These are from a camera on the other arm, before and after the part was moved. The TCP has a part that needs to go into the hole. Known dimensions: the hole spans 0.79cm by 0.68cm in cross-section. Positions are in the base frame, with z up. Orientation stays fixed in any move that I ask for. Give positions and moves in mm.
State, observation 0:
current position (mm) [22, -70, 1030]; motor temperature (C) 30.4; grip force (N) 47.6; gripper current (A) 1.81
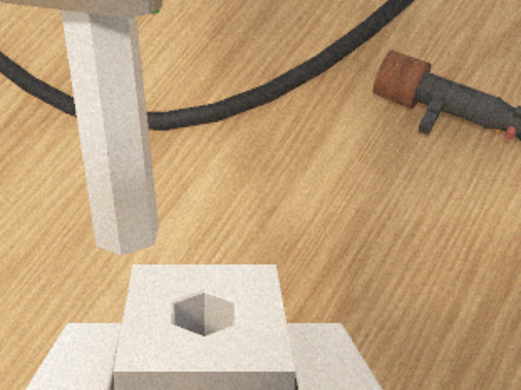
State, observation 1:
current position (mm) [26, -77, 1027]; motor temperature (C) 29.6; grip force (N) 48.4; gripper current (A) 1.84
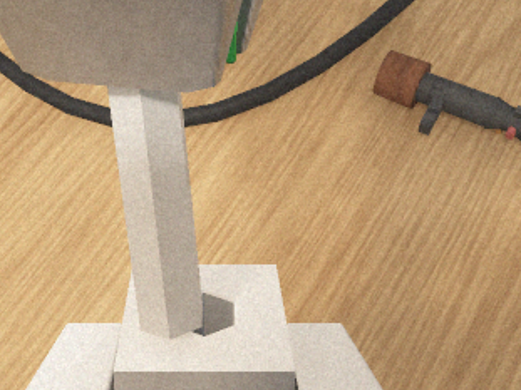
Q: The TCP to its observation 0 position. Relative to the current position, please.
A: [-4, 7, 3]
